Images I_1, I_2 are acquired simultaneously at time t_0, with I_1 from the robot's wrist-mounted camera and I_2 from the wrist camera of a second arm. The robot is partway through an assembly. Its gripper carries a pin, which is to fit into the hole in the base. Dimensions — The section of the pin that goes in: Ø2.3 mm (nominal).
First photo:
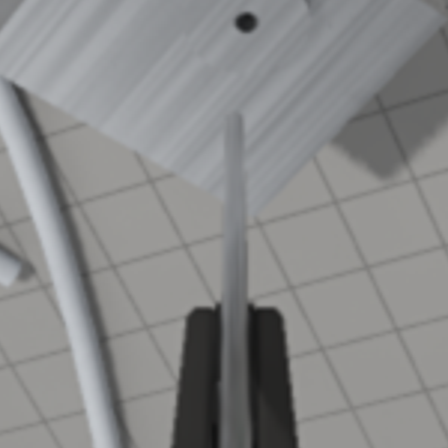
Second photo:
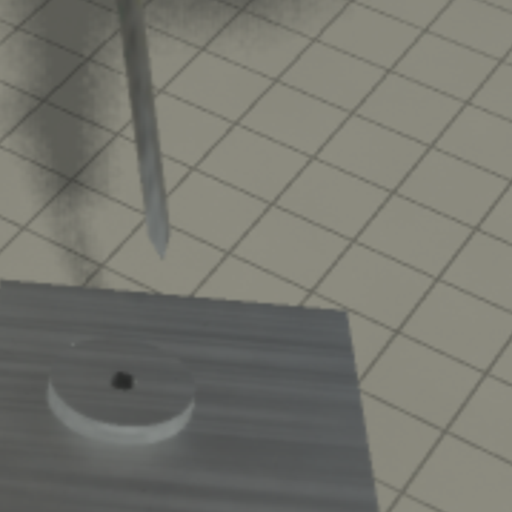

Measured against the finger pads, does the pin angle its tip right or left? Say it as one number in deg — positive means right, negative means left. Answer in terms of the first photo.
-0.1
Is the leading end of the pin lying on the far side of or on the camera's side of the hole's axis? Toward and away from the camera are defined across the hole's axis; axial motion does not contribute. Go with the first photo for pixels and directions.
Far side
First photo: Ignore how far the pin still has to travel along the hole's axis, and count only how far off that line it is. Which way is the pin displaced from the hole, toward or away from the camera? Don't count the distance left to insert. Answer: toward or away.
away
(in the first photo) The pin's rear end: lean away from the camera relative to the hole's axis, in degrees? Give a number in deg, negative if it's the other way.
-17.8
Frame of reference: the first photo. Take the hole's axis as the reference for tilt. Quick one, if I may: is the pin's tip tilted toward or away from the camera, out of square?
Away
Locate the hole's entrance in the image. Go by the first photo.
(246, 22)
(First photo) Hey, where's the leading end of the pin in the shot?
(234, 110)
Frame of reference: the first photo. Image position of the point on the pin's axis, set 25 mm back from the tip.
(234, 196)
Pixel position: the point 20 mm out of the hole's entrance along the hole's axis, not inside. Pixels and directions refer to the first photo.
(247, 120)
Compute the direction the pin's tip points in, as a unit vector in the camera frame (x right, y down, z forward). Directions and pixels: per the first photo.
[0.00, -0.20, 0.98]
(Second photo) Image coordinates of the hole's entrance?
(122, 381)
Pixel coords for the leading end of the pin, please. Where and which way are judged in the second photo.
(162, 258)
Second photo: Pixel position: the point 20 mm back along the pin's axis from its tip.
(142, 105)
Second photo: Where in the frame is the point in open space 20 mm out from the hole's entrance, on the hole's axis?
(149, 226)
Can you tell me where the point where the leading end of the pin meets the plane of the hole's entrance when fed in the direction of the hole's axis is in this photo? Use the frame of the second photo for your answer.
(138, 385)
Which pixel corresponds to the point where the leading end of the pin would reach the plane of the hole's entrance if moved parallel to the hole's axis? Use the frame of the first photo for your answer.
(234, 29)
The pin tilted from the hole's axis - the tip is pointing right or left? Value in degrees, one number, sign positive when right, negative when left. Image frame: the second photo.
13.1
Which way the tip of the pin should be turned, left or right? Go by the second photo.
It should be turned to the left.
